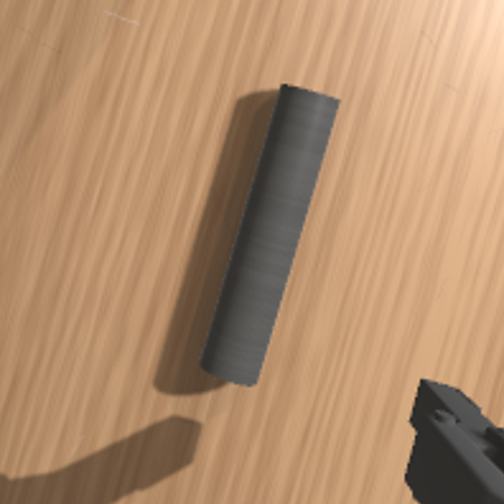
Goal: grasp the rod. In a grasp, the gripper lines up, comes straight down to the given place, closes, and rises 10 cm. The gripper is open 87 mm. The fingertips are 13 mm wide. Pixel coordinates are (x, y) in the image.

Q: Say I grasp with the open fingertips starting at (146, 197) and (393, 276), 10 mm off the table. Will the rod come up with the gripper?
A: Yes.
